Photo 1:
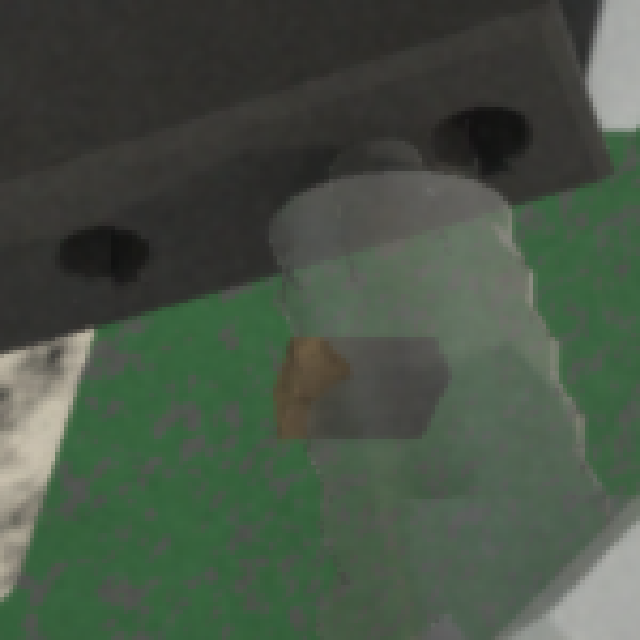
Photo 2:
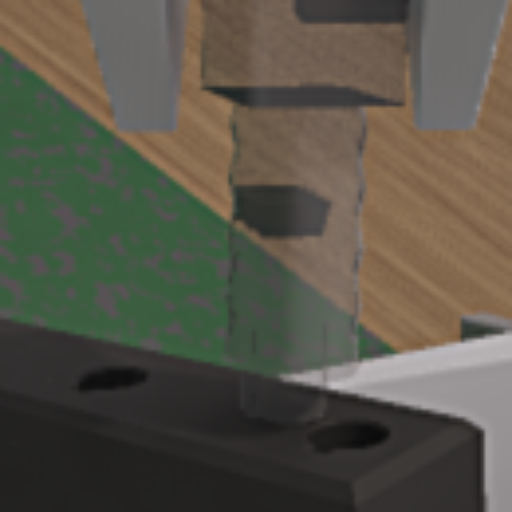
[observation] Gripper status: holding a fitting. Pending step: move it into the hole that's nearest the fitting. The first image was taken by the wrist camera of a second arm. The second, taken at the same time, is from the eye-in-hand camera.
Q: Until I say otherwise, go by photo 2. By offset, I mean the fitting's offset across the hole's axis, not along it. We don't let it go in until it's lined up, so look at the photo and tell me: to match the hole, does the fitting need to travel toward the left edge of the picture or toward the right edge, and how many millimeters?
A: Toward the right edge, 5 mm
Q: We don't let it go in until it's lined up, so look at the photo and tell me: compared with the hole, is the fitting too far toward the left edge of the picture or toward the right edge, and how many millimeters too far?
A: Toward the left edge, 5 mm
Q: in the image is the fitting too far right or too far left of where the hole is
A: too far left
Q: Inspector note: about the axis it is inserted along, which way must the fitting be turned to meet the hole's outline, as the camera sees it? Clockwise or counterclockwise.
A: counterclockwise
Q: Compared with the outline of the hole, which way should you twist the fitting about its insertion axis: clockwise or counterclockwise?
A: Twist it counterclockwise.
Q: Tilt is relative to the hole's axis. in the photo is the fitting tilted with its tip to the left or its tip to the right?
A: left
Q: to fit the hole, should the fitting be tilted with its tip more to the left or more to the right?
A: right
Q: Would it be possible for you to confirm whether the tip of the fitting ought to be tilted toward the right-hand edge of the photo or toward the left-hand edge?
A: It ought to be tilted toward the right-hand edge.
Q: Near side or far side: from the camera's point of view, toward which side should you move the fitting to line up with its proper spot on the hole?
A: Near side
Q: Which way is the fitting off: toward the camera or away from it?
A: Away from the camera, 5 mm.
